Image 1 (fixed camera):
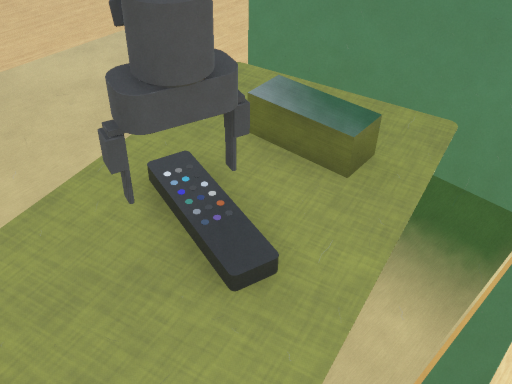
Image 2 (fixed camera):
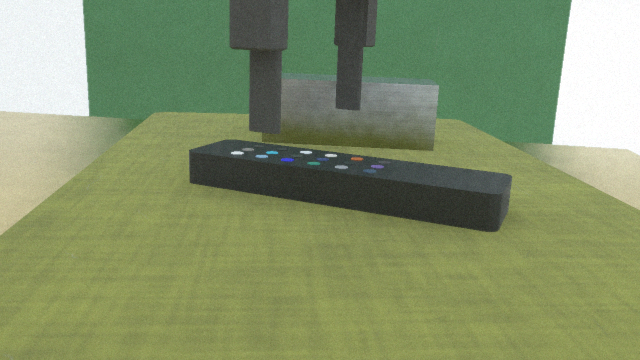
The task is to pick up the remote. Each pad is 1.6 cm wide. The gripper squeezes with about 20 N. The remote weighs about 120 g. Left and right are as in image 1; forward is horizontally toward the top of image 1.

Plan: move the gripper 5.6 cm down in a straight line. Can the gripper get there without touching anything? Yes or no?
No
